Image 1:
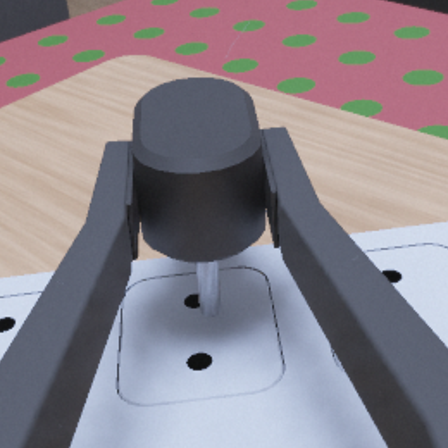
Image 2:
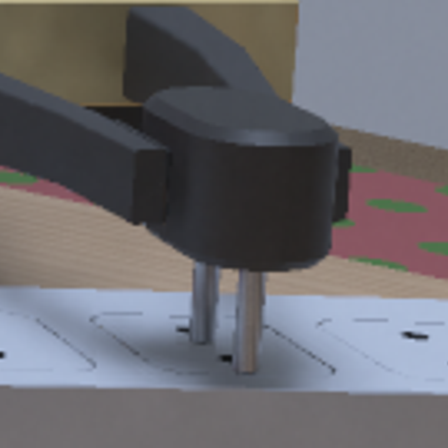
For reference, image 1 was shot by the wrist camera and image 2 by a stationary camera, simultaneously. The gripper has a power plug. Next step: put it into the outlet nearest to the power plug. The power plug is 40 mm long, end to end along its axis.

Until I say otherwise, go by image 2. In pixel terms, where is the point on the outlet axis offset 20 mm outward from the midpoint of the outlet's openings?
(224, 225)

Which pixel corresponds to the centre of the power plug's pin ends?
(223, 356)

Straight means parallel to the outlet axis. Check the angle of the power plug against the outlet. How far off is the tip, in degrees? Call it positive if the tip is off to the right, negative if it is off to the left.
+3°

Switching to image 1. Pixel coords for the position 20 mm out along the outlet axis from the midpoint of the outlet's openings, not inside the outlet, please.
(184, 245)

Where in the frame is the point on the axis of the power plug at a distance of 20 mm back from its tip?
(201, 203)

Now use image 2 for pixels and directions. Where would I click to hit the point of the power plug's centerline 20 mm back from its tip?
(232, 234)

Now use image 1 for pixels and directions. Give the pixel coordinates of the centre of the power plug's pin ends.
(208, 284)

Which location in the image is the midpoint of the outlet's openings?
(197, 329)

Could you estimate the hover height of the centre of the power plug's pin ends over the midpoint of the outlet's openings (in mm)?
1.3

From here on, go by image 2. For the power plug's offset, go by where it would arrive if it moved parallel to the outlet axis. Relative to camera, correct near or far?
Far

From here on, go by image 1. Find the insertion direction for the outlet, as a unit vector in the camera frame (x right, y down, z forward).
[0.13, 0.92, 0.37]

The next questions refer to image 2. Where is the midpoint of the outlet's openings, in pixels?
(211, 344)

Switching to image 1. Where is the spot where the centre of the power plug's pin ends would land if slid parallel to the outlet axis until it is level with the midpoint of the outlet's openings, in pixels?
(209, 289)

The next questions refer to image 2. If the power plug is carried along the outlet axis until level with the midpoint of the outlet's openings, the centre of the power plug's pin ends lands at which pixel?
(222, 364)

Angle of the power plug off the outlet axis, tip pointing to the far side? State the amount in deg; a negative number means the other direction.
1

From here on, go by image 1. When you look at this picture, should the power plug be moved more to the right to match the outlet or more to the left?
left

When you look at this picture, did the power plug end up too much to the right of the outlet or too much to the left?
right
